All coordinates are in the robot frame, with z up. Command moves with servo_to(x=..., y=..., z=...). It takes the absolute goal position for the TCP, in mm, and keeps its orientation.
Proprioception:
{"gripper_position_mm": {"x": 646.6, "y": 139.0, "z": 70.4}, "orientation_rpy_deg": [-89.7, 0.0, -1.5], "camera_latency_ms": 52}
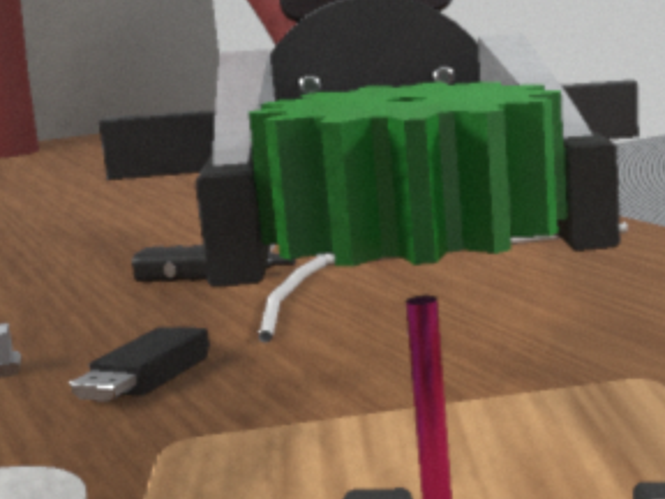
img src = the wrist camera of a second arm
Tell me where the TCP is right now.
{"x": 646.6, "y": 139.0, "z": 70.4}

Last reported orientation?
[-89.7, 0.0, -1.5]

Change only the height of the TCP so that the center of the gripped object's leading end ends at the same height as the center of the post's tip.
servo_to(x=646.6, y=139.0, z=58.8)
